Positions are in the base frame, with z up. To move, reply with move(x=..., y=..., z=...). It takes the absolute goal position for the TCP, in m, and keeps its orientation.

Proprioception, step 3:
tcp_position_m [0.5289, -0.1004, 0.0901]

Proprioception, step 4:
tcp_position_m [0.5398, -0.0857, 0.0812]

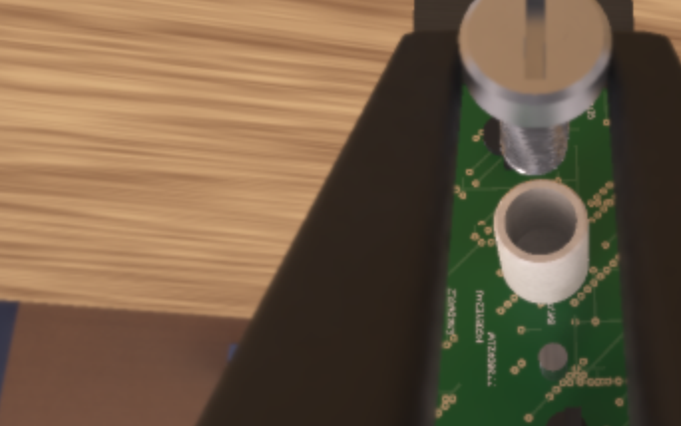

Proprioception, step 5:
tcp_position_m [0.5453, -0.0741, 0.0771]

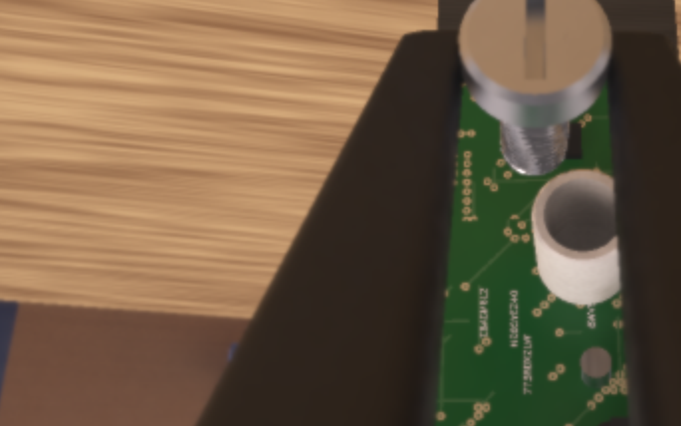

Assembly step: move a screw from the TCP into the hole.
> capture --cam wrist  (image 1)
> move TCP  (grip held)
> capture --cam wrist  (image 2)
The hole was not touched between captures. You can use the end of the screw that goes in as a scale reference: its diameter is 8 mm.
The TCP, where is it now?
[0.5453, -0.0741, 0.0771]
